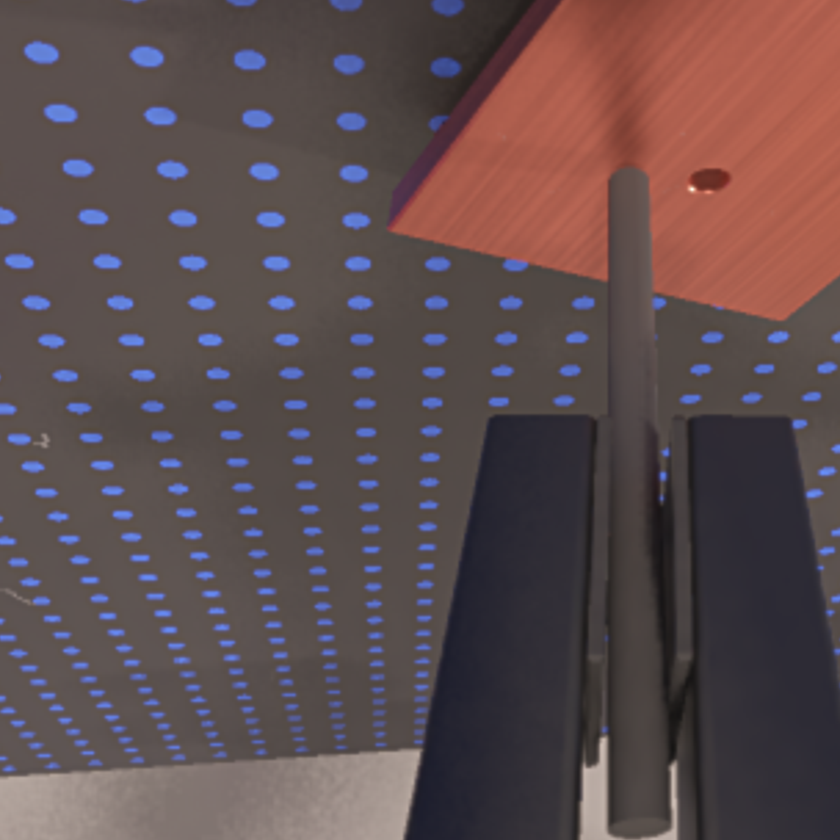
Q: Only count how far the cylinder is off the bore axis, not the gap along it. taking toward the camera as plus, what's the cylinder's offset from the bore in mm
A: +4.1 mm
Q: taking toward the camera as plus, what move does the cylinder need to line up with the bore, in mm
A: -4.1 mm
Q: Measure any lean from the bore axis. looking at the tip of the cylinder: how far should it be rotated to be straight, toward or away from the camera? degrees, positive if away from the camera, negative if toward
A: -5°
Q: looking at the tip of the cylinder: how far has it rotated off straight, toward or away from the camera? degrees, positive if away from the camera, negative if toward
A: +5°
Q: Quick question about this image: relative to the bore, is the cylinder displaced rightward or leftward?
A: It's displaced leftward.
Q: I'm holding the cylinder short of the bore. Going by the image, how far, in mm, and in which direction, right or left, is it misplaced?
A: 8.9 mm, left
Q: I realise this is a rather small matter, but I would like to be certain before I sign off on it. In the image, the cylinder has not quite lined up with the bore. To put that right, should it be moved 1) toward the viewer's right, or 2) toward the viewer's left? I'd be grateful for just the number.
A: 1
